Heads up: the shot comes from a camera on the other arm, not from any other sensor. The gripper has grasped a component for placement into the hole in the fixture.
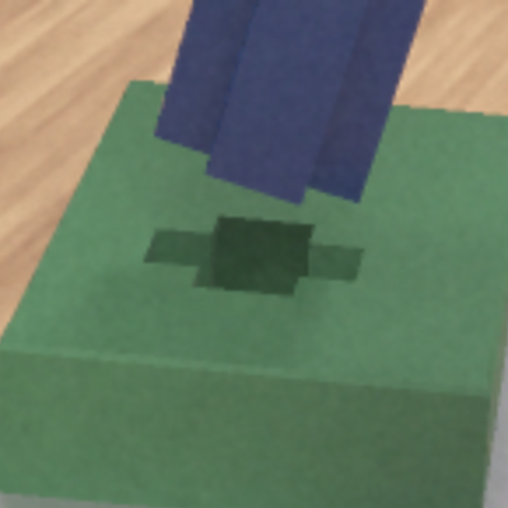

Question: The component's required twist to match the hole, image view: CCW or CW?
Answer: CW
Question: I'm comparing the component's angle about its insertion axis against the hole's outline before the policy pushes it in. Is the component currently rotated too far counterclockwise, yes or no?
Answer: Yes.
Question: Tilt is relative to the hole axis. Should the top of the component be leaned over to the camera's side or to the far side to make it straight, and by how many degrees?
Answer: To the far side, 2 degrees.
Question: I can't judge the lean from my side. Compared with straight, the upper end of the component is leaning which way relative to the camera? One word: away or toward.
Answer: toward
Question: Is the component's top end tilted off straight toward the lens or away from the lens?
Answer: Toward the lens, 2 degrees.
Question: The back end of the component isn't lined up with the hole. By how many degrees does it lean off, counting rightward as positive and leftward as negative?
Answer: +14°
